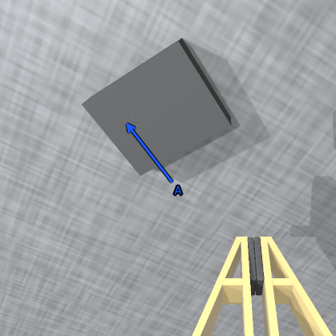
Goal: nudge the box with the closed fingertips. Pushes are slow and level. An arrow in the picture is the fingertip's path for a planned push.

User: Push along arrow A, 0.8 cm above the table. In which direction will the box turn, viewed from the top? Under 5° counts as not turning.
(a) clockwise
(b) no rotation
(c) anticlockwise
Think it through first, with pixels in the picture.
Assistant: The push goes from [171, 181] to [127, 124].
In the picture, it goes mostly up.
The center of mass is at [159, 111].
The push's line passes left of the center of mass.
Pushing up, left of the center of mass, turns it clockwise.
Answer: a
